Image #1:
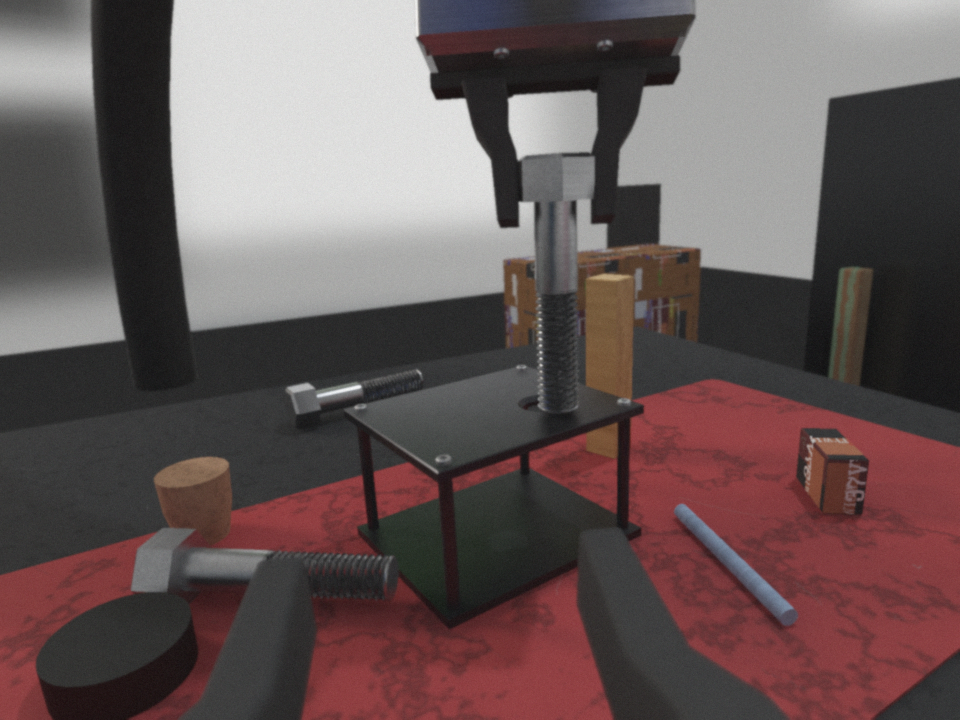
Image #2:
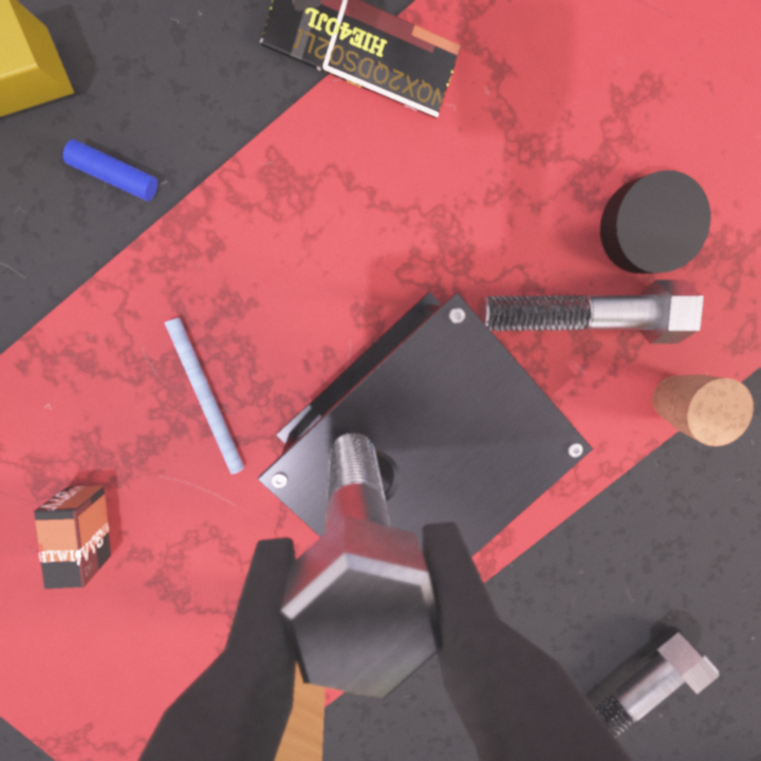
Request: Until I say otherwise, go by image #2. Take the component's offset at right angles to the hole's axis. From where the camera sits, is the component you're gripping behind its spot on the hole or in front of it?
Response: In front
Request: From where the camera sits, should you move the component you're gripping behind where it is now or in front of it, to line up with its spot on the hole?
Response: Behind
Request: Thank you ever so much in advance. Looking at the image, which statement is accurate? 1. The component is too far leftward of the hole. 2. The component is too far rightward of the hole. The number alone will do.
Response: 1
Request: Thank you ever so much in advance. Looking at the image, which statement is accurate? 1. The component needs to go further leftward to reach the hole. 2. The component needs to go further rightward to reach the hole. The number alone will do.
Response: 2
